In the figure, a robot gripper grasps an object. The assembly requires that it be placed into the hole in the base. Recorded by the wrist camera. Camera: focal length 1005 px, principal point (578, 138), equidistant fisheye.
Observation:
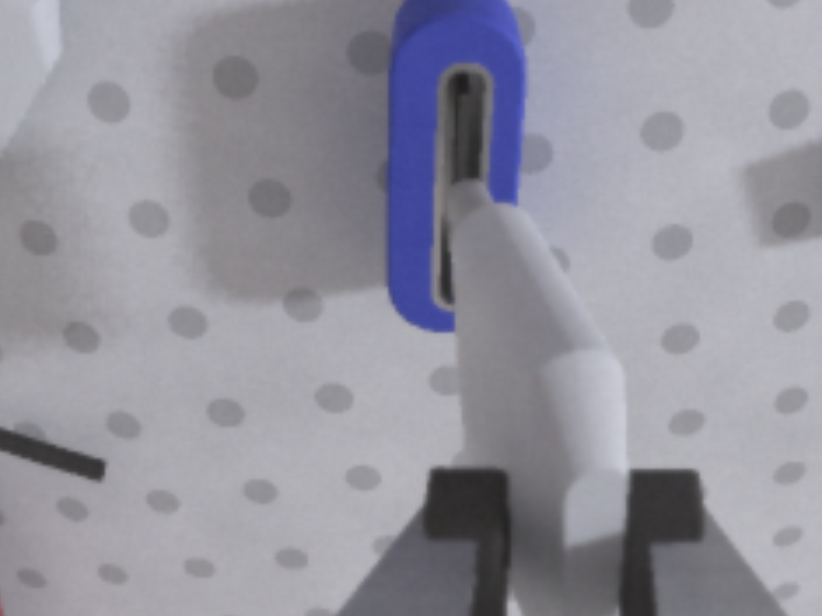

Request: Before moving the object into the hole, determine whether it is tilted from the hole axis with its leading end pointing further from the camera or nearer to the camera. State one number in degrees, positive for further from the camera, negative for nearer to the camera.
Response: -1

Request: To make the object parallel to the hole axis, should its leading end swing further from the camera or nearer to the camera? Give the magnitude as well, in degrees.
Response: 1° further

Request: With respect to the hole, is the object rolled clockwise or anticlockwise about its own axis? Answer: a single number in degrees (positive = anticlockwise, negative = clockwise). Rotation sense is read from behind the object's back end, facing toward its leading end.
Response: 4

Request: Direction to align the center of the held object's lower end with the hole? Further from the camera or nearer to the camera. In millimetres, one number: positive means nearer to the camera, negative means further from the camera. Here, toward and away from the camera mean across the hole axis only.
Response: 7.4

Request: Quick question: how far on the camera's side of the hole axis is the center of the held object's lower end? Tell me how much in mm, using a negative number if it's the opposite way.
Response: -7.4

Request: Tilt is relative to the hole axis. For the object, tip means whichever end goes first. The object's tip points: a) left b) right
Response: a
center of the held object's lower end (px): (471, 303)
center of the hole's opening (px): (460, 195)
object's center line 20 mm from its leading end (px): (519, 408)
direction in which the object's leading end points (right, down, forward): [-0.34, -0.43, 0.84]
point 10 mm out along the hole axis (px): (463, 235)
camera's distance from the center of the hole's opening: 13.1 cm
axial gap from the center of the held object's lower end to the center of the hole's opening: 13.9 mm
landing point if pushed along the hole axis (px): (466, 243)
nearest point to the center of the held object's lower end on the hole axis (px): (465, 253)
